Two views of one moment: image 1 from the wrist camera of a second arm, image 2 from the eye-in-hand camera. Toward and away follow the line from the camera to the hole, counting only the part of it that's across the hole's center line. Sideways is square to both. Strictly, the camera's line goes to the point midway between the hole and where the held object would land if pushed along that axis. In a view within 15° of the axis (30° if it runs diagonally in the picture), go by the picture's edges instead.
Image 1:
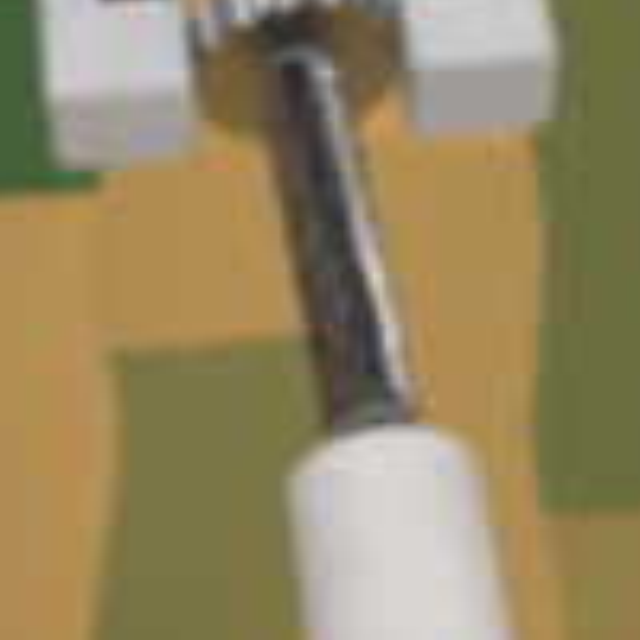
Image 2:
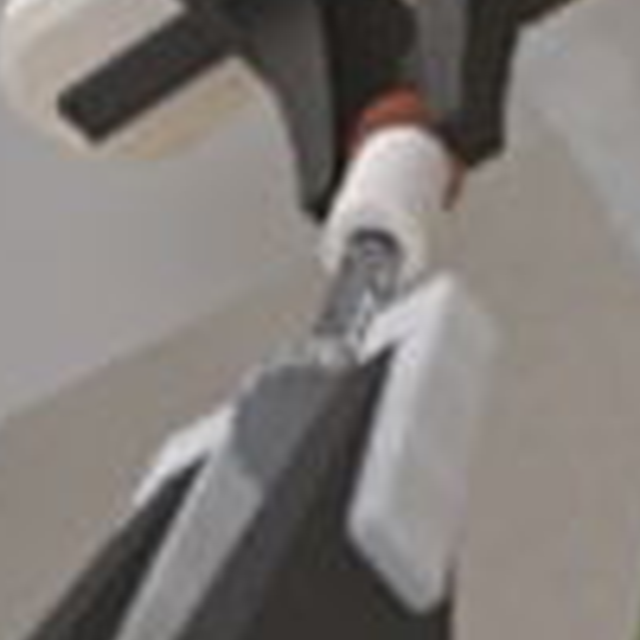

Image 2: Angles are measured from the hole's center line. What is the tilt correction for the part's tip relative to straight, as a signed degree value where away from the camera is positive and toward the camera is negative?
-2°
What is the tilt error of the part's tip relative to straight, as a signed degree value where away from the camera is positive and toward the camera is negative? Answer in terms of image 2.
+2°
